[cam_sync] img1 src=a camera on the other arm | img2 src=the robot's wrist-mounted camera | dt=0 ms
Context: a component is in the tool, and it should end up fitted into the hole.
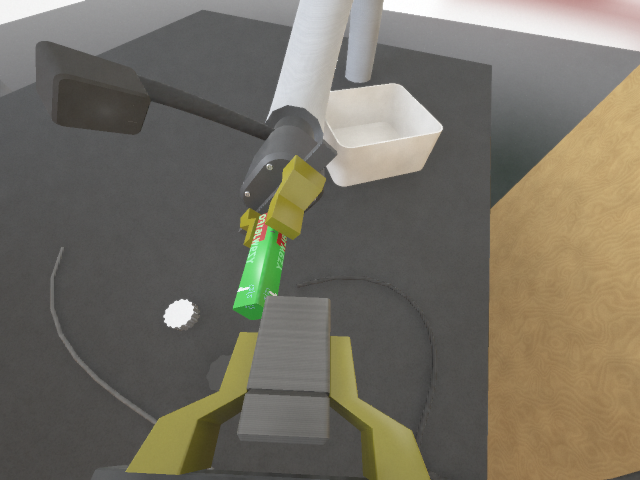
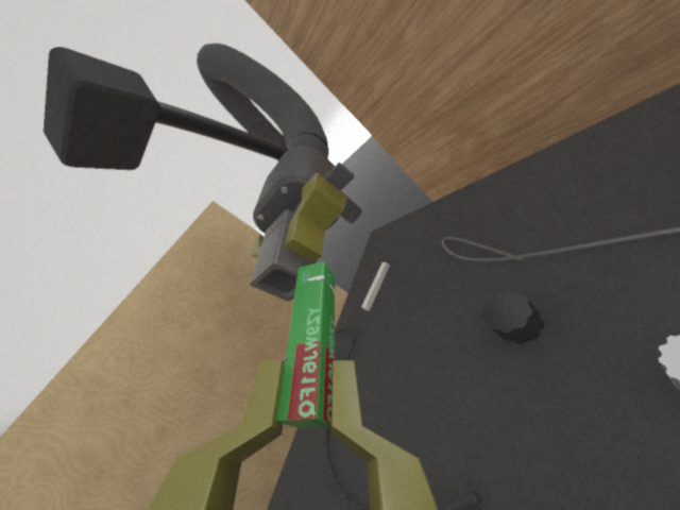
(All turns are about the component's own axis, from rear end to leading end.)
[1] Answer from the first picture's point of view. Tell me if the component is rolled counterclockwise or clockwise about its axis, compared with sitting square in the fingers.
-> Clockwise
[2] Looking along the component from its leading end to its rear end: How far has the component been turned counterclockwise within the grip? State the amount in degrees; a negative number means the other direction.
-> -22
